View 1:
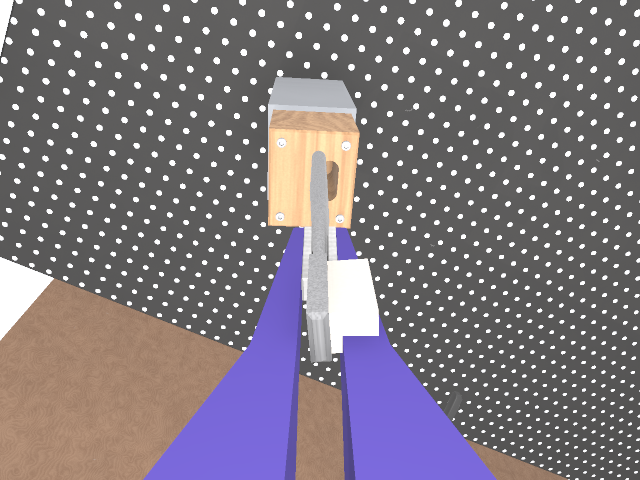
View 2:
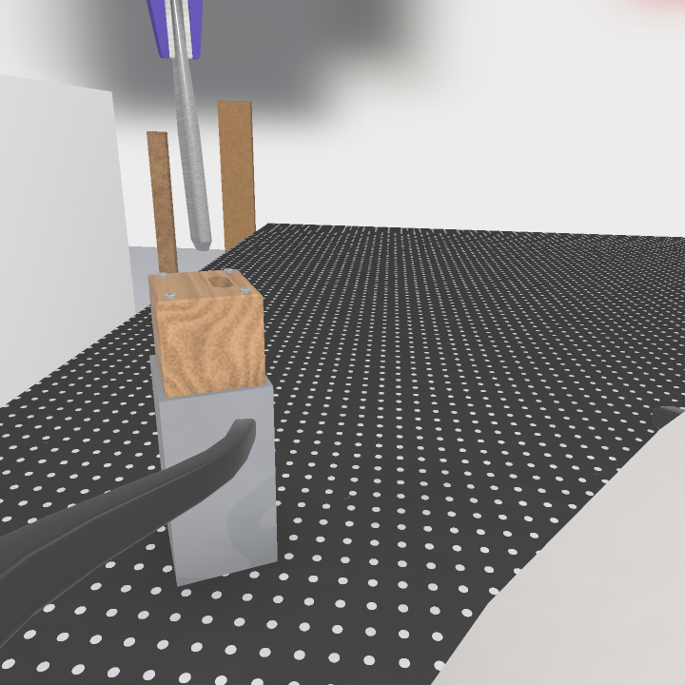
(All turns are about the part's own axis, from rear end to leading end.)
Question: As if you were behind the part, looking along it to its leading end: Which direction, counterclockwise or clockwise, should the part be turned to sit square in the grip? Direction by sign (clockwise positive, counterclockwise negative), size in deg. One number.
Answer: 4
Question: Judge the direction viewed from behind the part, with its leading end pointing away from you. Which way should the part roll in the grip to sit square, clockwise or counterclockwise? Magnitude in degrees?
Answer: 4 degrees clockwise
